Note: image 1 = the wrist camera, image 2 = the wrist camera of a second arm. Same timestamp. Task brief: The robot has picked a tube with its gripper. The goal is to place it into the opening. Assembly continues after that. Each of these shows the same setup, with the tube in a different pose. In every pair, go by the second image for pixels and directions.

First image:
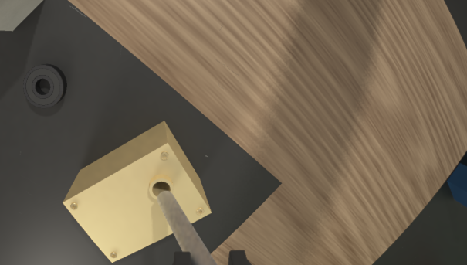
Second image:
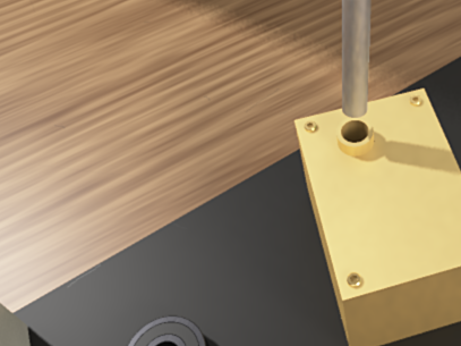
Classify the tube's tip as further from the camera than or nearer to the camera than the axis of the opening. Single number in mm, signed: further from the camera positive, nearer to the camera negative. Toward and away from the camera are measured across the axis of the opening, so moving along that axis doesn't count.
2

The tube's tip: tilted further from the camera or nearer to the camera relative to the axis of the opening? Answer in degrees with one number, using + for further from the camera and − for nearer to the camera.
-11
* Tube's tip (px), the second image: [354, 109]
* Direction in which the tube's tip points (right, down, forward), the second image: [-0.03, 0.78, 0.62]

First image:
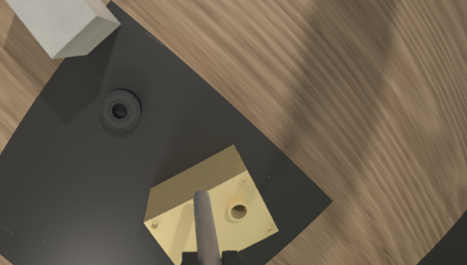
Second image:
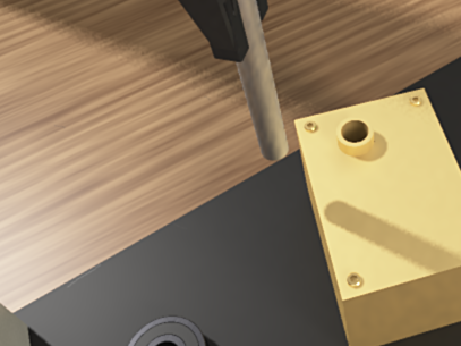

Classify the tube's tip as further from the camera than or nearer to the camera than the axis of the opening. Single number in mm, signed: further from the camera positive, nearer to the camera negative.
-15

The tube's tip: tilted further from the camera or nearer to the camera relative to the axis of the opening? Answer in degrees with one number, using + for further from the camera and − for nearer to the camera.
0
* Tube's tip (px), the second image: [274, 149]
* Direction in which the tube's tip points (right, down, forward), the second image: [0.03, 0.64, 0.77]

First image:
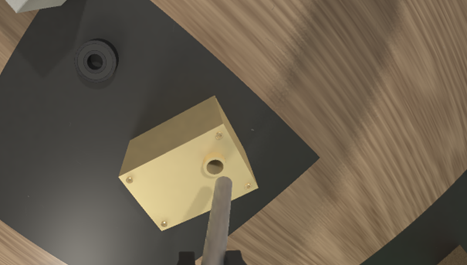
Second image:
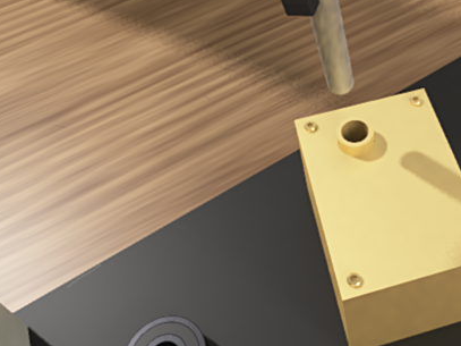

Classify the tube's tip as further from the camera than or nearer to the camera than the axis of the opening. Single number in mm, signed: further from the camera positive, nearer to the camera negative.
4

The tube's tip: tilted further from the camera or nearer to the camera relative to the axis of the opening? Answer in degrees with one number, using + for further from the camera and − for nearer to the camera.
10
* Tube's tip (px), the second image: [340, 82]
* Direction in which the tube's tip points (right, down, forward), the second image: [0.08, 0.49, 0.87]

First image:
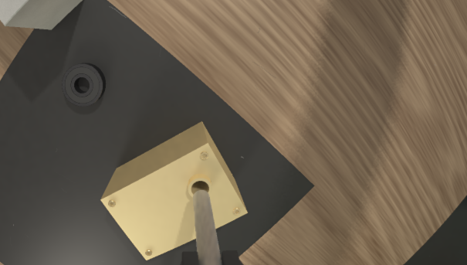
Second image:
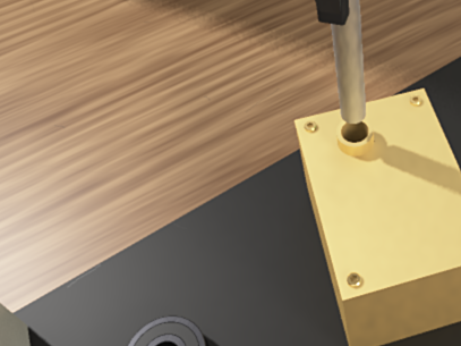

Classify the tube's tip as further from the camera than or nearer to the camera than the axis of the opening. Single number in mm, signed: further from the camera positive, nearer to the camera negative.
0

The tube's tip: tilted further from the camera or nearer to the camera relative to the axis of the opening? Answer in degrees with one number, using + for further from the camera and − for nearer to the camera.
0
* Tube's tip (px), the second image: [353, 113]
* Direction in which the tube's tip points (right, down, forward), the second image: [0.03, 0.64, 0.77]

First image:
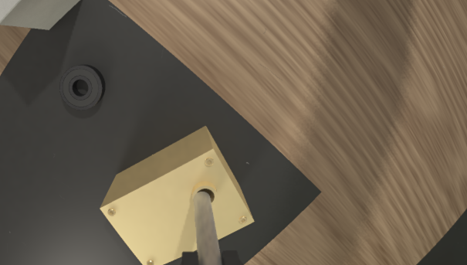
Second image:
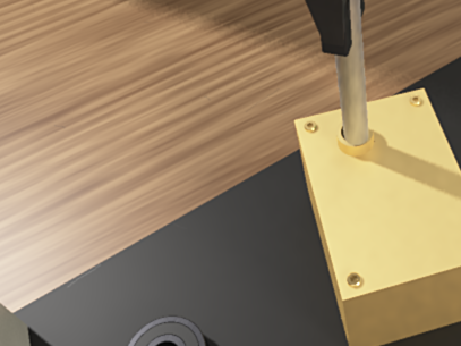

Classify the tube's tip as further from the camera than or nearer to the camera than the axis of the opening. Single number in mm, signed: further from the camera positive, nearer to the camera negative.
-2

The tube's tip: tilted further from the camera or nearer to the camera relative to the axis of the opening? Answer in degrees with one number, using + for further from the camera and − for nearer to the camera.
0
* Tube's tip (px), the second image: [356, 135]
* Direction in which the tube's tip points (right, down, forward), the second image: [0.04, 0.64, 0.77]

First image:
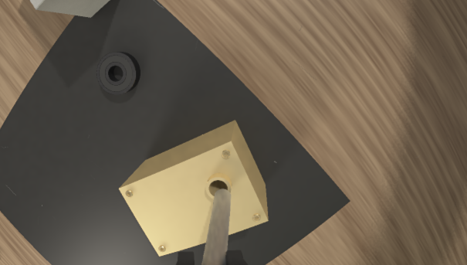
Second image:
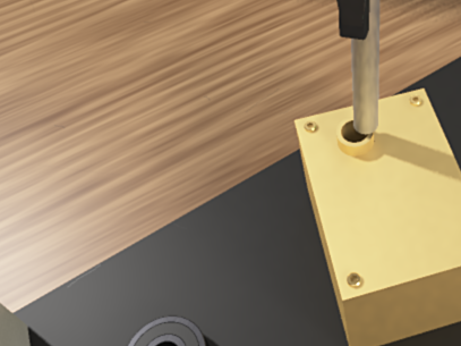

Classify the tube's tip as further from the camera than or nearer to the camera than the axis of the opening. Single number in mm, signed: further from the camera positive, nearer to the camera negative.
2

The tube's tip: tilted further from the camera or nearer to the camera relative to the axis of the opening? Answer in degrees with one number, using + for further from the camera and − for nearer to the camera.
-2
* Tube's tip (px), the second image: [365, 124]
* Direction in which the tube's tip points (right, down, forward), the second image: [0.00, 0.66, 0.75]
